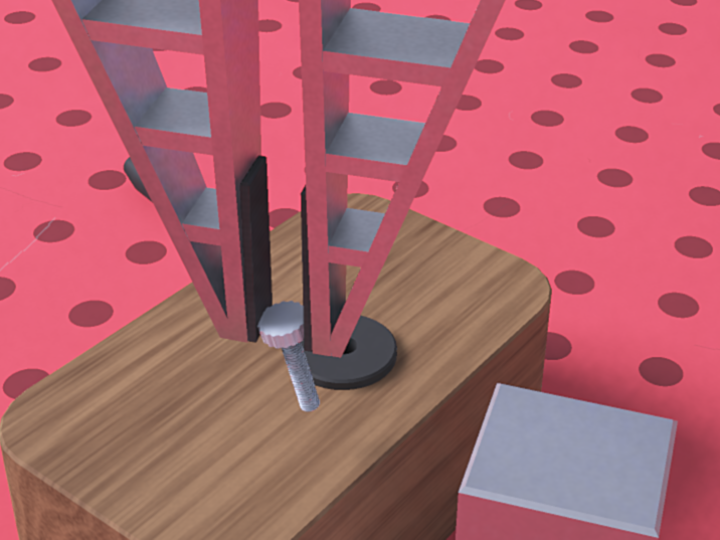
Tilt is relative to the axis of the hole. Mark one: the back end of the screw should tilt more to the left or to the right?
right
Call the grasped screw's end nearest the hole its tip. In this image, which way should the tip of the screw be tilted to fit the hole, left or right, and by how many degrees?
Left, 11.9 degrees
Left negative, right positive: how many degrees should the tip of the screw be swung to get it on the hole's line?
-11.9°
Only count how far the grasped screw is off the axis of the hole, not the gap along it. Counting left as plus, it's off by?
5.2 mm
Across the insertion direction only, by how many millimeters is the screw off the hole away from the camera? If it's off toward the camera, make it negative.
-21.2 mm
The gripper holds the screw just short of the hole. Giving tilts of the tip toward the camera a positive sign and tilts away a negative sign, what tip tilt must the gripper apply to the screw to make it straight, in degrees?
+3.3°
